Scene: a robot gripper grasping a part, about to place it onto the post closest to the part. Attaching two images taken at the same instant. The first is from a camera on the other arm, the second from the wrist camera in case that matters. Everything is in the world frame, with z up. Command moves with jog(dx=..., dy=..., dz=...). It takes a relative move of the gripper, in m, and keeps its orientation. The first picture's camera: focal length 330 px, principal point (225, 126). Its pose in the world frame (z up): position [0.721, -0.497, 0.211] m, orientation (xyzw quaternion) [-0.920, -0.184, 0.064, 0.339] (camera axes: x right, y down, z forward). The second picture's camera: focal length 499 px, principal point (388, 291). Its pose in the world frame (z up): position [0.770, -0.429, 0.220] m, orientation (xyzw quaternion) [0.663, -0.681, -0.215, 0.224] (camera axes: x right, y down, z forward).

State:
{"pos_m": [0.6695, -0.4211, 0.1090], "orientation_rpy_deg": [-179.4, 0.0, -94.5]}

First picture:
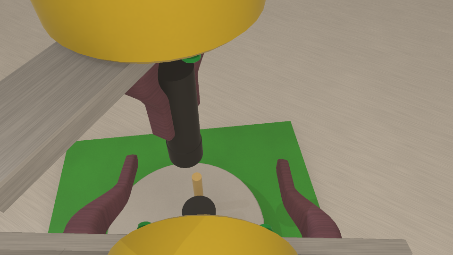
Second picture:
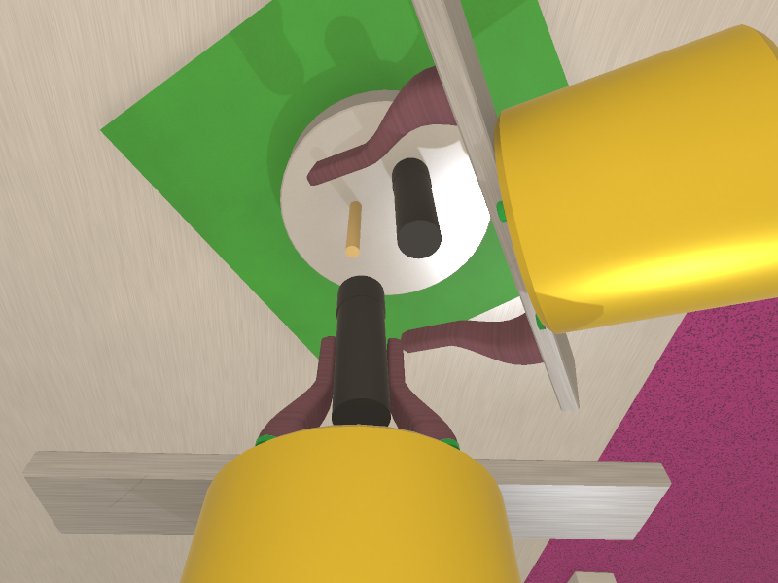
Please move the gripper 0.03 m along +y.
jog(dx=0.0000, dy=0.0300, dz=0.0000)
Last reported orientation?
[-179.4, 0.0, -94.5]
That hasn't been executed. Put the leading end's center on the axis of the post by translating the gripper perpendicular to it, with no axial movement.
jog(dx=0.0020, dy=0.0038, dz=0.0000)
